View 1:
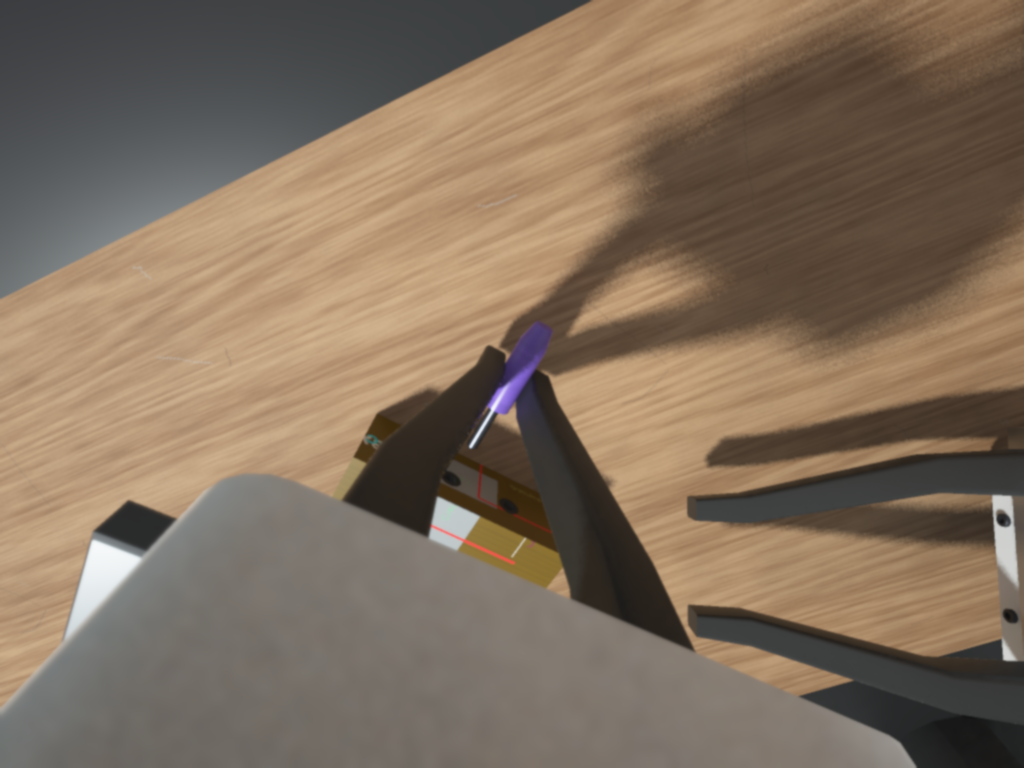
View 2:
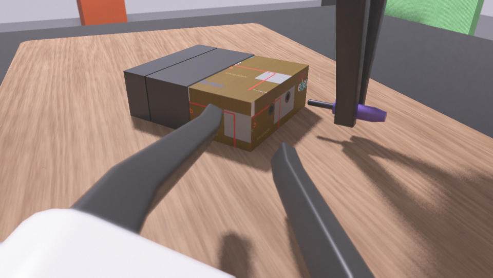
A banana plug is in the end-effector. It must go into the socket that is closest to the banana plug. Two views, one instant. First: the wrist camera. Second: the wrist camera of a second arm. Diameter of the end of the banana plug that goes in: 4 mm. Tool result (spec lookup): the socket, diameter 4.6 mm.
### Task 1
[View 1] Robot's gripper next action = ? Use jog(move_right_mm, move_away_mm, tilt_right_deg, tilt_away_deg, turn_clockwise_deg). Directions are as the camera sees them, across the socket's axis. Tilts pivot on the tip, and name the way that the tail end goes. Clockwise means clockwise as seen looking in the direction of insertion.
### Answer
jog(-0.1, -0.2, 1, 2, 0)

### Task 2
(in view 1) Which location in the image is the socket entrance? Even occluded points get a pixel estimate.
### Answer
[450, 478]

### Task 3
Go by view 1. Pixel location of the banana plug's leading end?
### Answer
[471, 446]

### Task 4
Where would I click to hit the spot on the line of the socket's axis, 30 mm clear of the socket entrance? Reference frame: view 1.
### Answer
[492, 412]

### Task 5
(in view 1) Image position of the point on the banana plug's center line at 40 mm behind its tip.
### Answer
[529, 351]

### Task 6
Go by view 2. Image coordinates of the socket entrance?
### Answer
[287, 97]

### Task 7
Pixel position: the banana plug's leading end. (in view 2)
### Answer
[308, 101]

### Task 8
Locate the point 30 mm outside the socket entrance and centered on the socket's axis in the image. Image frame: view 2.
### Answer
[330, 106]

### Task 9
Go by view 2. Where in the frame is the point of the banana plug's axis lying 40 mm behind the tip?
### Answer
[369, 113]

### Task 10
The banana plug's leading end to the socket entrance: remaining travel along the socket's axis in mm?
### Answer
14.9 mm

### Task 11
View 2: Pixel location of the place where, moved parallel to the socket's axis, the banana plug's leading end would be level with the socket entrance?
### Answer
[287, 97]

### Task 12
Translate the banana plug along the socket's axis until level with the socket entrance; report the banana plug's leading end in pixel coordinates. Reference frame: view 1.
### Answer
[451, 478]
